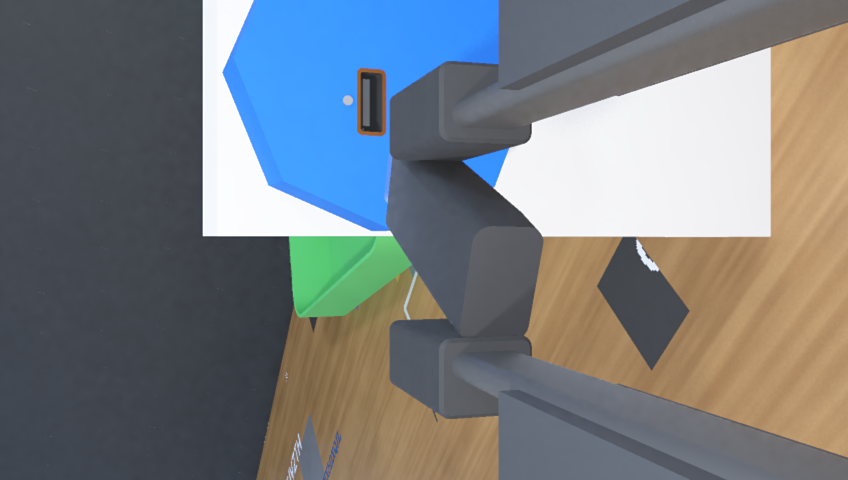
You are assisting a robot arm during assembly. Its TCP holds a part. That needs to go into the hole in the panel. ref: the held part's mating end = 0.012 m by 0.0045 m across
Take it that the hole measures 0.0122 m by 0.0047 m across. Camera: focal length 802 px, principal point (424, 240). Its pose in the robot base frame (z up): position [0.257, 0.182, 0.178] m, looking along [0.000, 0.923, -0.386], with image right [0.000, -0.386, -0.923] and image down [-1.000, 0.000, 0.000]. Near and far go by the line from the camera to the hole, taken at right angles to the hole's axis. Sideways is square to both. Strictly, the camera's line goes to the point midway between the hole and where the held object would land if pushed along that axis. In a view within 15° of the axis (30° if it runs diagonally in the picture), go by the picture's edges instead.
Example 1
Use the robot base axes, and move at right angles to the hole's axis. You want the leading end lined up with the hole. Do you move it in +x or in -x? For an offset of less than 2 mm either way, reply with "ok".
+x
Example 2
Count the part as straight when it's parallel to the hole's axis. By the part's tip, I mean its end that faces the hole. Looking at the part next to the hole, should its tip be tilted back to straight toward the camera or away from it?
Its tip should be tilted back toward the camera.
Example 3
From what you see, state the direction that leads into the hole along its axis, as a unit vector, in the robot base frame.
[0.00, 1.00, 0.00]
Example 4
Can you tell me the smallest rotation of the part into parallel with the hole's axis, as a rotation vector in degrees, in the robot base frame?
[6, 0, 20]
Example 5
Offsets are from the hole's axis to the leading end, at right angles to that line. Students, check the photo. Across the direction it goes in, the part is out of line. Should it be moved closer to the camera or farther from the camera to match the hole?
Farther
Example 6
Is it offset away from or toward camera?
Toward
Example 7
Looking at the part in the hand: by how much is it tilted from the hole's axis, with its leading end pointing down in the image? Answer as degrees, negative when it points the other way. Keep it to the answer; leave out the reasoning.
-17
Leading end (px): (399, 167)
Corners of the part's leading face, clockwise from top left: (390, 134), (414, 135), (407, 199), (383, 199)
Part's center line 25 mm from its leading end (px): (437, 211)
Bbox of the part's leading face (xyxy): [383, 134, 414, 199]
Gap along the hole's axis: 21.8 mm
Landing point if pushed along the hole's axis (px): (361, 176)
